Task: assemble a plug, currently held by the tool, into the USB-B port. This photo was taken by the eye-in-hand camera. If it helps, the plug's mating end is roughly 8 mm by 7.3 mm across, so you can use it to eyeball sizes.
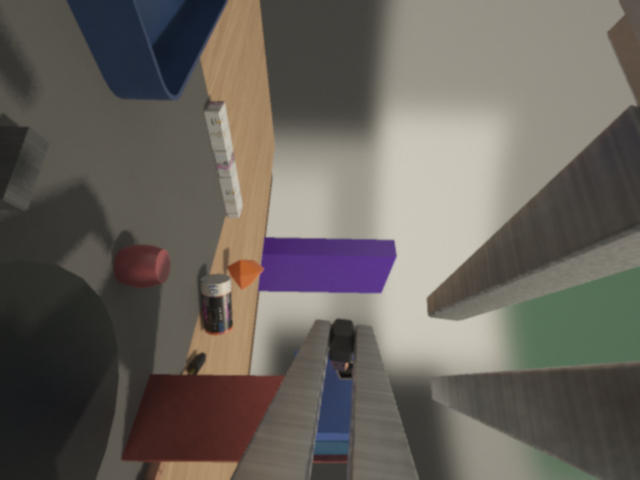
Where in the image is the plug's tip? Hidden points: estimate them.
(339, 363)
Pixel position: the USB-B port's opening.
(346, 370)
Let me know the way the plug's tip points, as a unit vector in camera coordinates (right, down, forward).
[-0.01, 0.73, 0.68]
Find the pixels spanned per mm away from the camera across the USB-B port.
1.9
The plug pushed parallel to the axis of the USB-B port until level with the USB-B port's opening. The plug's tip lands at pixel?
(338, 372)
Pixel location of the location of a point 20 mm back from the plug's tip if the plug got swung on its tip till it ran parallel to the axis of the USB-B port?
(342, 344)
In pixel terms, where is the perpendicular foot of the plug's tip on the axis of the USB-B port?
(348, 362)
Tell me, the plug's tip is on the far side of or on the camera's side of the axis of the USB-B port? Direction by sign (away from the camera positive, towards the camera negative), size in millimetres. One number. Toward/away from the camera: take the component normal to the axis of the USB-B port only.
-1.8
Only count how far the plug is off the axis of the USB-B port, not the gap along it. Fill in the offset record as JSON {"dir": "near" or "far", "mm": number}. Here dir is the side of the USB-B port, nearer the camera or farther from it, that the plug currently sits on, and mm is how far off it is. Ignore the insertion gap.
{"dir": "near", "mm": 1.8}
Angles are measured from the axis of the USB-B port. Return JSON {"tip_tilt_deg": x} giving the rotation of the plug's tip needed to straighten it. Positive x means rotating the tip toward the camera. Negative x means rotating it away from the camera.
{"tip_tilt_deg": -3.9}
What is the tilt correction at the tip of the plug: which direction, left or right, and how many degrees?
Left, 2.1°
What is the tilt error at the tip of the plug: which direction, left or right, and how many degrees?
Right, 2.1°
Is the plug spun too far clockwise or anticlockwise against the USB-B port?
clockwise
